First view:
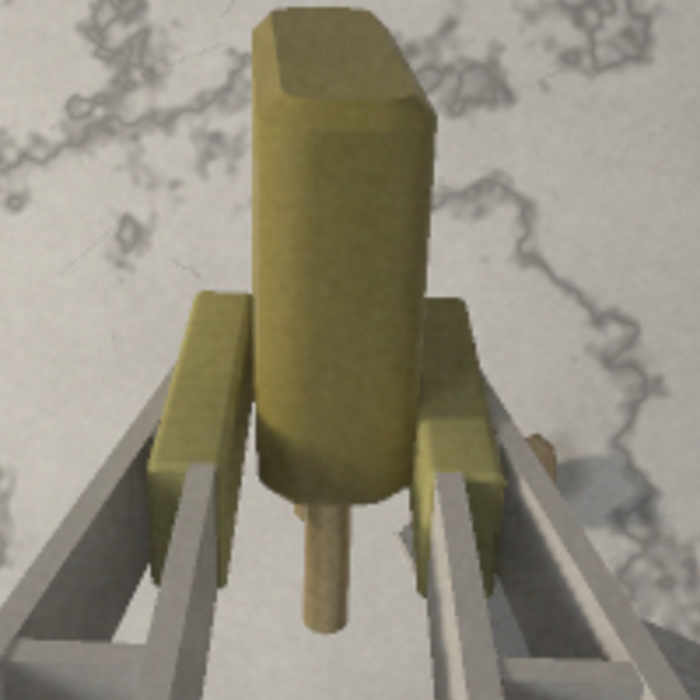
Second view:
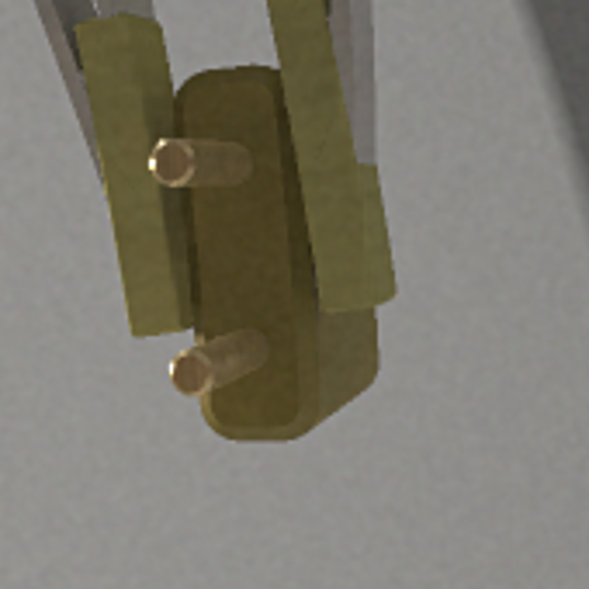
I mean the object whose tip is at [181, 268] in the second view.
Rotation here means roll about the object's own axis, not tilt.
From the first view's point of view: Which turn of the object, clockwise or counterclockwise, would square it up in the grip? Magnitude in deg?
Clockwise, 5 degrees
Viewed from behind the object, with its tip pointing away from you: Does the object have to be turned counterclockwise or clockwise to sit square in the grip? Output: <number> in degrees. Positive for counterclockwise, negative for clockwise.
-5
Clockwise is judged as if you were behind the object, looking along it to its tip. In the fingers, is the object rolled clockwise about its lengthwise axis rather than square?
No
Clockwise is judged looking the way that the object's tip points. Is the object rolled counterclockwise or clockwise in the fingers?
Counterclockwise
